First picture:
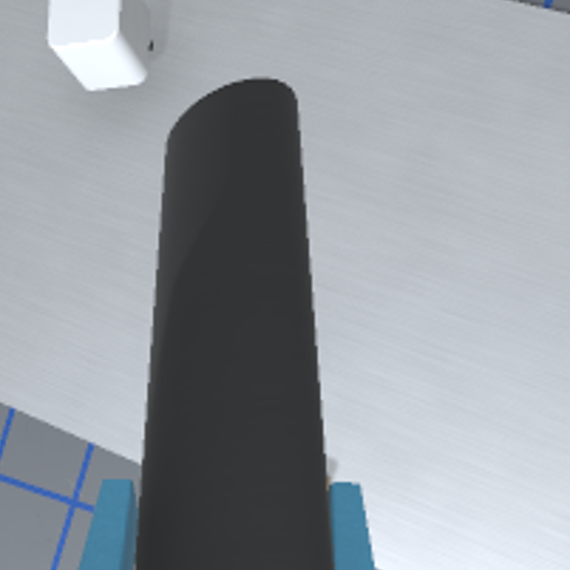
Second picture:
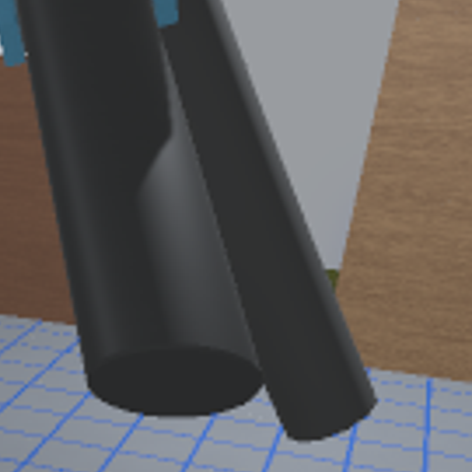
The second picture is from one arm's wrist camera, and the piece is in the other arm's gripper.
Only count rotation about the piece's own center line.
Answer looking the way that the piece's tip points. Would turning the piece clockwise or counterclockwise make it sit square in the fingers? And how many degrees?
Clockwise, 29 degrees

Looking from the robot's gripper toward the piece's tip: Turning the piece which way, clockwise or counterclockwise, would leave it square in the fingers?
Clockwise

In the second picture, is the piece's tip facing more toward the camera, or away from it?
Toward
